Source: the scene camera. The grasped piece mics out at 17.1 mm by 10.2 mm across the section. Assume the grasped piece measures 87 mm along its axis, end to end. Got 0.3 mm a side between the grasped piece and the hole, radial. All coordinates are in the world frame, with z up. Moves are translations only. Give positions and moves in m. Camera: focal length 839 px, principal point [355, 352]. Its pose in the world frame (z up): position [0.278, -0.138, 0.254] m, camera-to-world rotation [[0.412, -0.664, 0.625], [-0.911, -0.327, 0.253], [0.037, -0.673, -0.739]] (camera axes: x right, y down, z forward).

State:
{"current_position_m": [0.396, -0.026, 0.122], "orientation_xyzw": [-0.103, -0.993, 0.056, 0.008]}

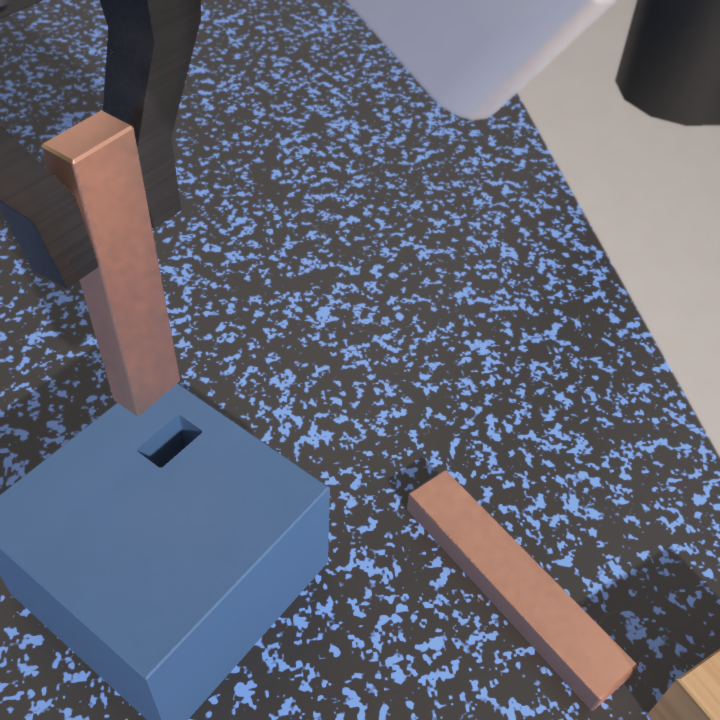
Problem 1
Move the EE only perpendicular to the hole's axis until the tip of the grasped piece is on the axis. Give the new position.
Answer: [0.395, -0.031, 0.122]
